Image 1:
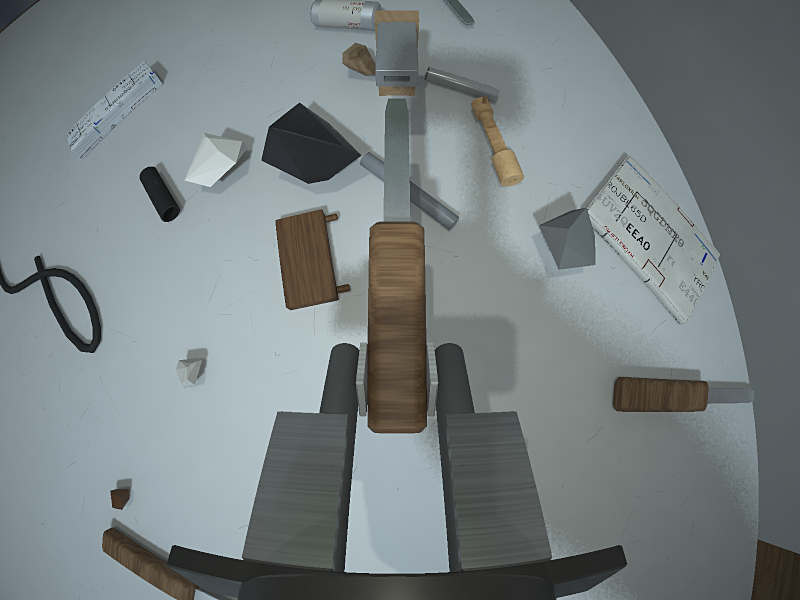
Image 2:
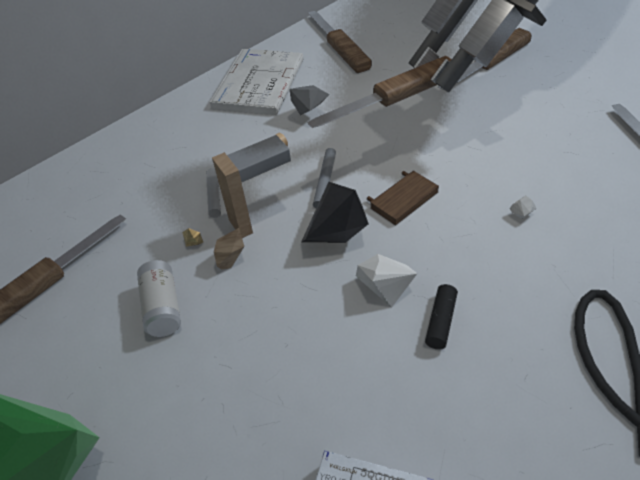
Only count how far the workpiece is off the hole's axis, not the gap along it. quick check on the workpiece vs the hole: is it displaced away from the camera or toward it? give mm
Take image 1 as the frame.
toward the camera, 10.8 mm
